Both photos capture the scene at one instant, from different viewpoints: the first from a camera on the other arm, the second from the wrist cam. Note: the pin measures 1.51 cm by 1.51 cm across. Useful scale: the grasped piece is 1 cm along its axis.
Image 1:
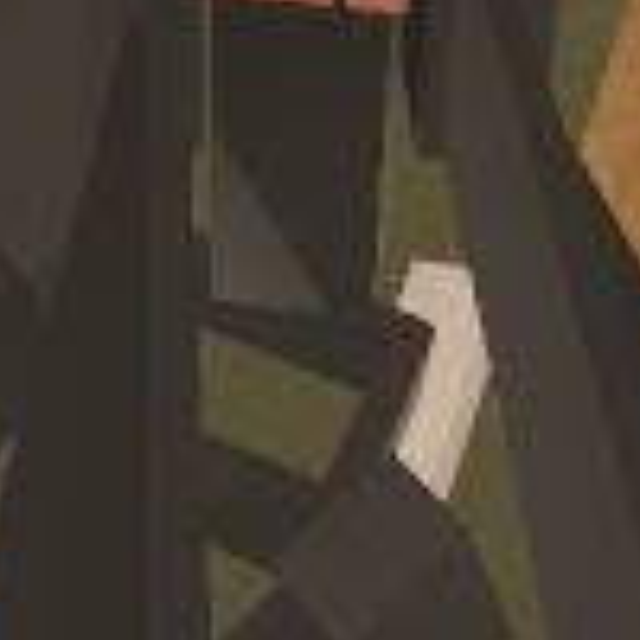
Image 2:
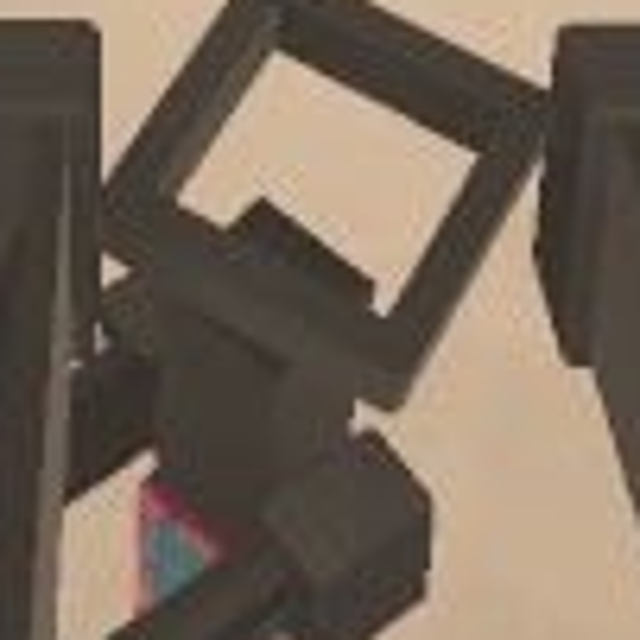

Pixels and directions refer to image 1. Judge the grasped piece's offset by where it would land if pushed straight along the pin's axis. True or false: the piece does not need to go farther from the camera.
True

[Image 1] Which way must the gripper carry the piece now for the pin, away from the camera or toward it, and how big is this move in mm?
Toward the camera, 1 mm.

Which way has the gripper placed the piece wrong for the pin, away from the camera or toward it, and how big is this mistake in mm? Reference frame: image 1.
Away from the camera, 1 mm.

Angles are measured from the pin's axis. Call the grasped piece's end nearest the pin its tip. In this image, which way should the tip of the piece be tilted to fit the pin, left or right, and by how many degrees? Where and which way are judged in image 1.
Left, 7.7 degrees

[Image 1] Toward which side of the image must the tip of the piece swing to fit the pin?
Left

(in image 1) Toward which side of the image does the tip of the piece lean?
Right

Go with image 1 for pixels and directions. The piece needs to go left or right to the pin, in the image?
Right

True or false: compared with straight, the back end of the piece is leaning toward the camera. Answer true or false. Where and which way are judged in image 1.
true

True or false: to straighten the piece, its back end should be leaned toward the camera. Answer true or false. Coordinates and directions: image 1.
false

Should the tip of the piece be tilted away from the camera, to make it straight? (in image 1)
No
